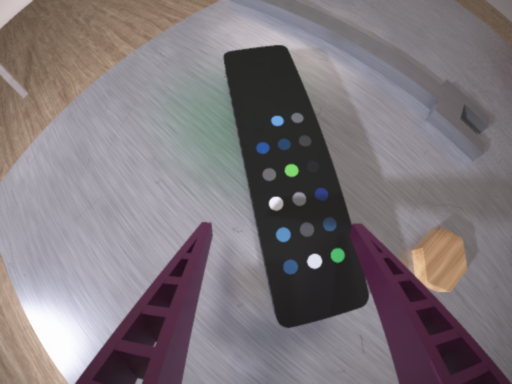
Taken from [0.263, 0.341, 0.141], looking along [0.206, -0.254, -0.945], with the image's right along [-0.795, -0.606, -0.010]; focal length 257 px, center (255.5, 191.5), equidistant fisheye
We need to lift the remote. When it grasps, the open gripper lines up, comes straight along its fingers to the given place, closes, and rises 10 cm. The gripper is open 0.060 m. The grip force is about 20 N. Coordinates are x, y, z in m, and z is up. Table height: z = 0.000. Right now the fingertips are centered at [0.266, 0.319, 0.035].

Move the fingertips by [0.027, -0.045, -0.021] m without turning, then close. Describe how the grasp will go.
It's held firmly, and lifts cleanly.

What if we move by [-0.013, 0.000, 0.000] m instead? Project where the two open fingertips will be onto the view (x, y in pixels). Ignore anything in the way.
[236, 248] and [373, 246]

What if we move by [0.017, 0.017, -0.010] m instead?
[167, 238] and [295, 242]

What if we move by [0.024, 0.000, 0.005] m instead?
[169, 193] and [309, 195]

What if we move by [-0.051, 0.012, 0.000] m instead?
[292, 325] and [419, 310]

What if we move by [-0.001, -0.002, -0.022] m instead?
[223, 234] and [340, 235]

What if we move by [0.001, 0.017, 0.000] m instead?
[184, 258] and [327, 260]

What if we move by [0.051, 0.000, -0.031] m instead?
[158, 186] and [258, 187]
